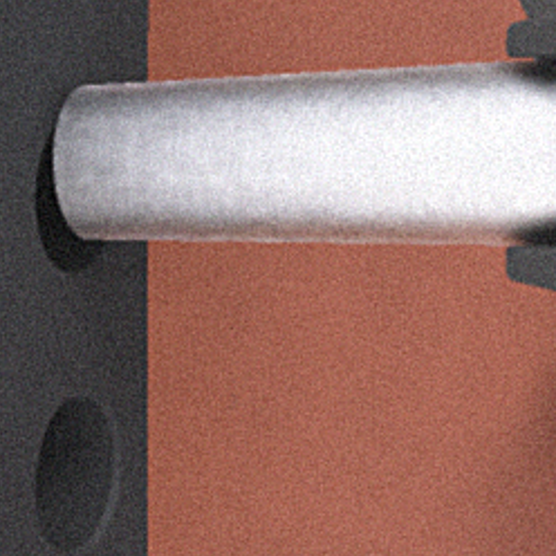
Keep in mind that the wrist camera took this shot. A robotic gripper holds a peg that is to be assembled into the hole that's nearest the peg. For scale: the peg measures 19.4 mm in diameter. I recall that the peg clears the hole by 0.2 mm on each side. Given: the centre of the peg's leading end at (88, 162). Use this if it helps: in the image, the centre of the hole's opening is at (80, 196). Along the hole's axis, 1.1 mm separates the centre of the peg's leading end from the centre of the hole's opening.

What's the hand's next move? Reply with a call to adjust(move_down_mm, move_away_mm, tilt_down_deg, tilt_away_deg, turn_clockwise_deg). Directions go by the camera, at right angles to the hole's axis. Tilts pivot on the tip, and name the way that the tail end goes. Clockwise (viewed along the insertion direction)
adjust(4.3, 0.1, 2, -5, 0)
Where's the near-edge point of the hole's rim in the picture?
(38, 196)
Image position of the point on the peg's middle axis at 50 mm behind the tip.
(527, 152)
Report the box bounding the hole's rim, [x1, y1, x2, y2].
[39, 119, 119, 273]
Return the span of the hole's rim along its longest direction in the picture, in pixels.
154 px
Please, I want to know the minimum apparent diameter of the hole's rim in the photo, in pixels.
80 px
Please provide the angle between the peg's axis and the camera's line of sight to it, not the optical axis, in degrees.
65 degrees
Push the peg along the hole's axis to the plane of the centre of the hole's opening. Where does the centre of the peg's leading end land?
(80, 162)
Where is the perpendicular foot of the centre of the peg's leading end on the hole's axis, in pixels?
(88, 196)
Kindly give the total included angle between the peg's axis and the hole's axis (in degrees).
6 degrees
